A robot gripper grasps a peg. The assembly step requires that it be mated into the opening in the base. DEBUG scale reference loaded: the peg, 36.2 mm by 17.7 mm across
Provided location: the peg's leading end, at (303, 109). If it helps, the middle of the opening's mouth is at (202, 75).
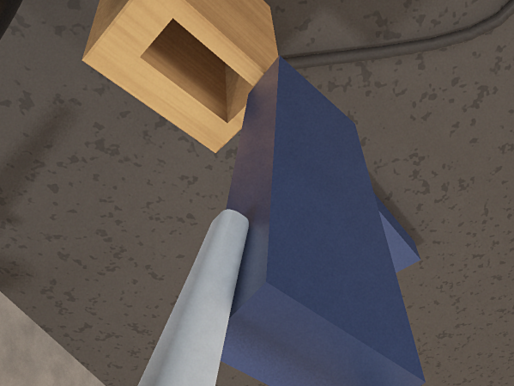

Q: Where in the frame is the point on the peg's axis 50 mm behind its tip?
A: (306, 166)
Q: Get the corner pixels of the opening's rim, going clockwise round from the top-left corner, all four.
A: (172, 17), (259, 91), (227, 123), (139, 57)
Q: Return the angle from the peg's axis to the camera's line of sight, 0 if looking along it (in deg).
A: 19 degrees
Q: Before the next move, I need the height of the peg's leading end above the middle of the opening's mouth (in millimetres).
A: 6.9 mm
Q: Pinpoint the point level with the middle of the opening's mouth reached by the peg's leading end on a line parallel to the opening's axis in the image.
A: (301, 98)
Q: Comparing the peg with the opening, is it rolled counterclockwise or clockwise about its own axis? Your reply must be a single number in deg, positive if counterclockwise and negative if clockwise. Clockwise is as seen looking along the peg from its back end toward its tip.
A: 5
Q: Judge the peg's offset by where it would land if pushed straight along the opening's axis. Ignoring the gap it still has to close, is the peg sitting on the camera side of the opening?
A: No
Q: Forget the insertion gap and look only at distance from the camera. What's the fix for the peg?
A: Move it toward the camera.
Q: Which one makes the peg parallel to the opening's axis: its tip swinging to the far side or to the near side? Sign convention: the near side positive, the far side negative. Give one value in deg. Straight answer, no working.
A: 13
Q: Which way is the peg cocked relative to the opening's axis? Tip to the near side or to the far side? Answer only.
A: far side
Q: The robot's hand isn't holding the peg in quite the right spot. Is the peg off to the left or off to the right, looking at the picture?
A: It's off to the right.
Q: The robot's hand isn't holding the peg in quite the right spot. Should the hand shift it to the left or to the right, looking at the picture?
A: It should shift it to the left.
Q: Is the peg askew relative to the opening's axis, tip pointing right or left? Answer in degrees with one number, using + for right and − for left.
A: 5
